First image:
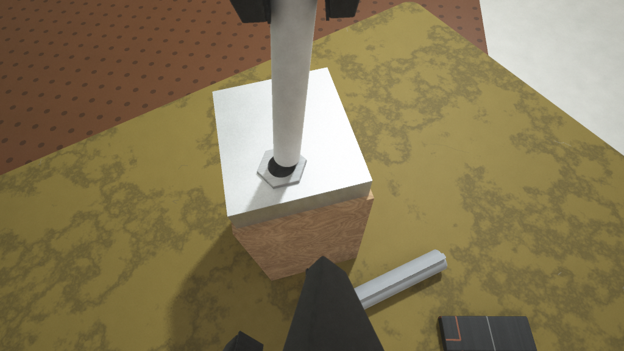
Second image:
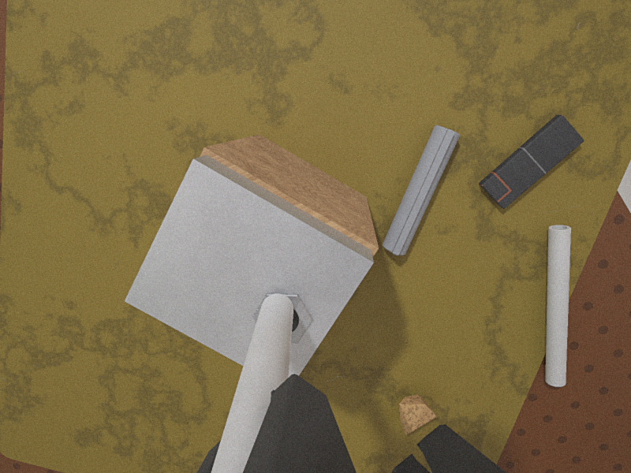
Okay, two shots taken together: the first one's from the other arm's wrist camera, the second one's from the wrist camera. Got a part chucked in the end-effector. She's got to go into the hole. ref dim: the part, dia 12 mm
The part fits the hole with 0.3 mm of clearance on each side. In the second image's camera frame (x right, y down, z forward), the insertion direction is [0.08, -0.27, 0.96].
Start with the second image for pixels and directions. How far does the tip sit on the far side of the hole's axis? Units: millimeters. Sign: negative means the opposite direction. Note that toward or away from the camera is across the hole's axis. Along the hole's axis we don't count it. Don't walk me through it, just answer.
-3.9
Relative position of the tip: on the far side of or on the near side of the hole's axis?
near side
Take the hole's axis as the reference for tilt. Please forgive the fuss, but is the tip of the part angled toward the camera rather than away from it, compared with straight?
No
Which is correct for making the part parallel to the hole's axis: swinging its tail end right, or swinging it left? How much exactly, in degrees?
3° left
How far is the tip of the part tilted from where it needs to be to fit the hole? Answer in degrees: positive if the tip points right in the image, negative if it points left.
-3°
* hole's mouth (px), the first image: [281, 165]
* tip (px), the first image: [286, 155]
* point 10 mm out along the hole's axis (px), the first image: [278, 152]
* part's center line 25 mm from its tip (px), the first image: [288, 119]
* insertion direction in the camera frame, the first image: [0.04, 0.50, 0.87]
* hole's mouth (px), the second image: [282, 319]
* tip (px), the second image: [277, 309]
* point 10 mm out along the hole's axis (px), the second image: [278, 332]
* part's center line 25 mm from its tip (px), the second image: [272, 335]
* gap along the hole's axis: 1.0 mm
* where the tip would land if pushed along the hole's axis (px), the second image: [277, 308]
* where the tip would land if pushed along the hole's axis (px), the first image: [287, 156]
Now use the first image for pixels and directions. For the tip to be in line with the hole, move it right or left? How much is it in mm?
3.2 mm left
